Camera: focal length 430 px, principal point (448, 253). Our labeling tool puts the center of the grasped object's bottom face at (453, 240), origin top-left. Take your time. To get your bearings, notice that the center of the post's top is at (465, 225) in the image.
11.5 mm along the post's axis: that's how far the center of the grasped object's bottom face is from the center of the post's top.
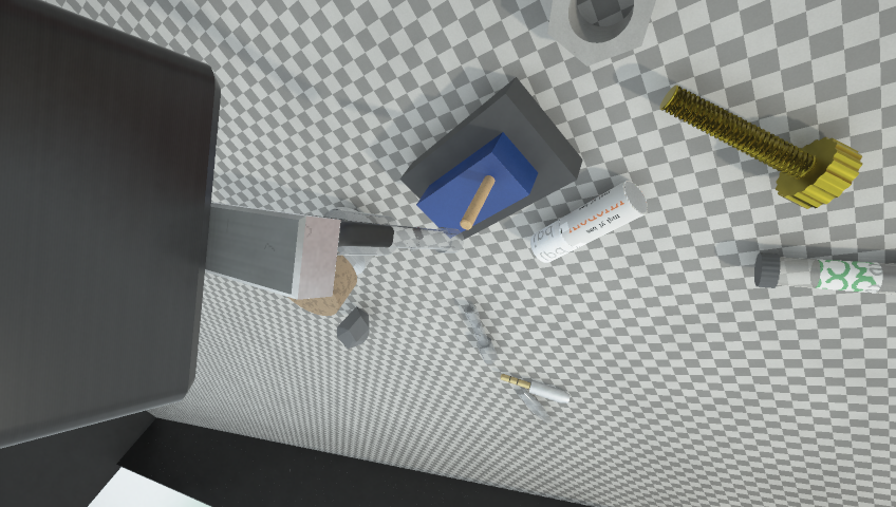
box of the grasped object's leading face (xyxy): [443, 228, 464, 252]
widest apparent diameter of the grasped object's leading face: 24 px
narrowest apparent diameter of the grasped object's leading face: 21 px
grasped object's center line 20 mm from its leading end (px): (428, 238)
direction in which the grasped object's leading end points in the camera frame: [0.53, 0.01, 0.85]
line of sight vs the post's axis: 45.6 deg
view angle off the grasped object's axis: 31.4 deg
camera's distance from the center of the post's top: 19.8 cm
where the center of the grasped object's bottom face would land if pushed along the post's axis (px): (462, 224)
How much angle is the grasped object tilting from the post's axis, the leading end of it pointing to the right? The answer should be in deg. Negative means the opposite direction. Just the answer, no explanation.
28.3
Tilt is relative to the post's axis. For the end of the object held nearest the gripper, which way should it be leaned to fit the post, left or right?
right
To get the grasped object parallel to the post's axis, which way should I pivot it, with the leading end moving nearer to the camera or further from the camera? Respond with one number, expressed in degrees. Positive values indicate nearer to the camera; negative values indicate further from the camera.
34.2
